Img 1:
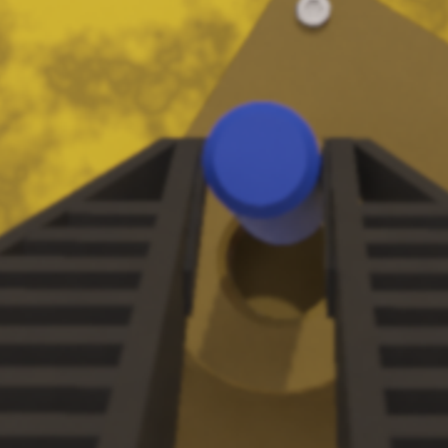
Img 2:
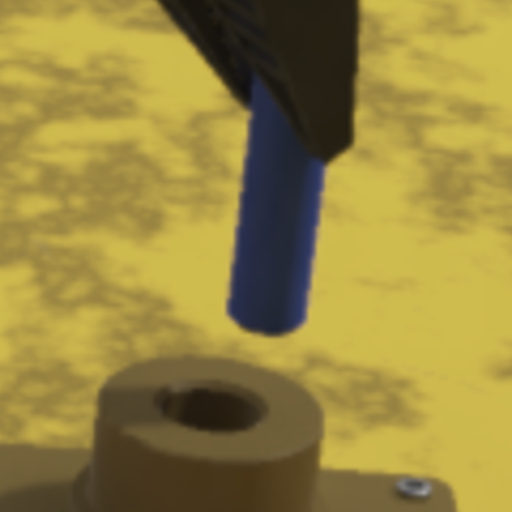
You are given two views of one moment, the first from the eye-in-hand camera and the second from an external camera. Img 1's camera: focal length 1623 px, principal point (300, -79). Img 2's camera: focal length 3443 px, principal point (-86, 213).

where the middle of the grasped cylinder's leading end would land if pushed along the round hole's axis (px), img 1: (286, 203)
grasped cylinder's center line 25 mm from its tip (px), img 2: (288, 134)
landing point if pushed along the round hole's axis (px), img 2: (256, 398)

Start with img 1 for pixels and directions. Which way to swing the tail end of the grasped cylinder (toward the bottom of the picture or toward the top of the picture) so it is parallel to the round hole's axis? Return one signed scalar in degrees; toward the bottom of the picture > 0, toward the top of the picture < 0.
+1
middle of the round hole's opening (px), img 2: (211, 405)

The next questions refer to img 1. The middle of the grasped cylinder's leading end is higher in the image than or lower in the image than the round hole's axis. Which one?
higher

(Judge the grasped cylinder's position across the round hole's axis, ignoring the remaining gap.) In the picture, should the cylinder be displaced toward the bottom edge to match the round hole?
Yes

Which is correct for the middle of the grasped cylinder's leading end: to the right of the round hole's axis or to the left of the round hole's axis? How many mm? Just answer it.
right, 0.6 mm

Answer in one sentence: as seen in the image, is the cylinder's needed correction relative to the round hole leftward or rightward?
Its needed correction is leftward.
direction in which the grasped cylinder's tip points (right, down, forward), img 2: [-0.07, 0.92, 0.39]
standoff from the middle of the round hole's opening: 10.4 mm
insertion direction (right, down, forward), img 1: [0.03, 0.24, 0.97]
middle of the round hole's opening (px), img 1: (280, 261)
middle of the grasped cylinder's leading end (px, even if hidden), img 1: (282, 196)
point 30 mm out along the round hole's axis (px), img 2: (236, 183)
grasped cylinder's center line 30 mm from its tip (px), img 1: (263, 163)
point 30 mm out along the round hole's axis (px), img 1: (267, 249)
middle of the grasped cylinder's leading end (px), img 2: (265, 323)

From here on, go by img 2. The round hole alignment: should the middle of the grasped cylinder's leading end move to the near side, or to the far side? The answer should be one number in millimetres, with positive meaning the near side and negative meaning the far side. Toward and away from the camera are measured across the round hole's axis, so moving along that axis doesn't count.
+3.3

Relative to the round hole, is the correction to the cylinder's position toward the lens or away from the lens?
Toward the lens
